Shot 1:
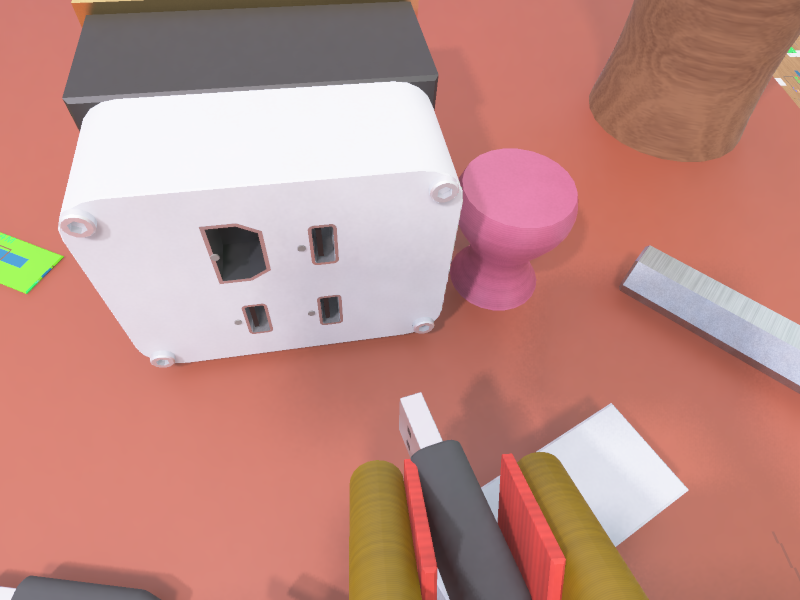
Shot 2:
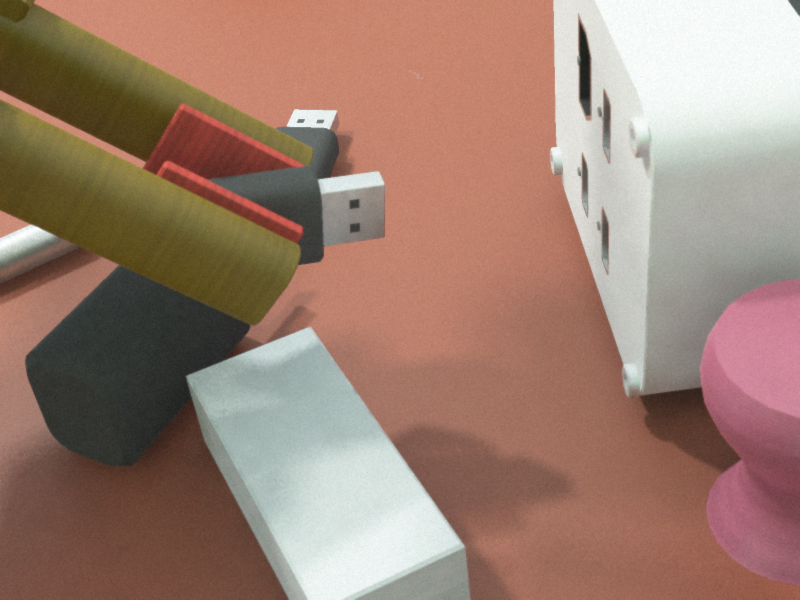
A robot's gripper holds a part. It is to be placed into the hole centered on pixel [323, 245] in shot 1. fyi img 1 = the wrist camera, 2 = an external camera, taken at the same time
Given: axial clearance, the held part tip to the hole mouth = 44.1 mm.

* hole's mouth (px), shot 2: (606, 126)
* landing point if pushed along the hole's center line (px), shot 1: (375, 245)
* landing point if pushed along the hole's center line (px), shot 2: (621, 172)
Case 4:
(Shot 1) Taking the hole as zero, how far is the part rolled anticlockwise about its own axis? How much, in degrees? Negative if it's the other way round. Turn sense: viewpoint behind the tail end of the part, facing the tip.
0
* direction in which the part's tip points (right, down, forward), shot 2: [0.97, -0.15, 0.20]
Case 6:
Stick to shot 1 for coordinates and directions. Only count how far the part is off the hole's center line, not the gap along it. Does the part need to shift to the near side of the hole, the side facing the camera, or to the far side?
near
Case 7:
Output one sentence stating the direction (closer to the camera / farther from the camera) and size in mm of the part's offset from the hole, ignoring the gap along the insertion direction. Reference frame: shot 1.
The part is 3.1 mm farther from the camera.
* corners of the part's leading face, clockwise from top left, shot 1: (399, 397), (421, 391), (418, 421), (398, 428)
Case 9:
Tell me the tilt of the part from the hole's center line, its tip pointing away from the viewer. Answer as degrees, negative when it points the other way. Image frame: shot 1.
5
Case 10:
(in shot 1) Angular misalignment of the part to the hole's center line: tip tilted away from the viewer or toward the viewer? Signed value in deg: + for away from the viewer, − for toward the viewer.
5
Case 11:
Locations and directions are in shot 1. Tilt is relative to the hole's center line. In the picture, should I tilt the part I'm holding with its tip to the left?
No
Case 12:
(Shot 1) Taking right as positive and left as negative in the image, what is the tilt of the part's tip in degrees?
-10°
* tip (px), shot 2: (382, 204)
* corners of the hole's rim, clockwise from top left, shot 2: (604, 90), (610, 104), (609, 161), (603, 146)
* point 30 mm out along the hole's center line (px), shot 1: (338, 353)
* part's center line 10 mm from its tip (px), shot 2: (328, 212)
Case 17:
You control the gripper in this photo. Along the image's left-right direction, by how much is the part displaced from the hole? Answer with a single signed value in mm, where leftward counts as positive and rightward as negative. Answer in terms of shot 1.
-12.3 mm
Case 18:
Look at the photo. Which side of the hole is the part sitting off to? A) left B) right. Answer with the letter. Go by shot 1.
B
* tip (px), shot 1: (409, 410)
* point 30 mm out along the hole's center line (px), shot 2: (449, 147)
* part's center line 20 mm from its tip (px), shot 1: (448, 504)
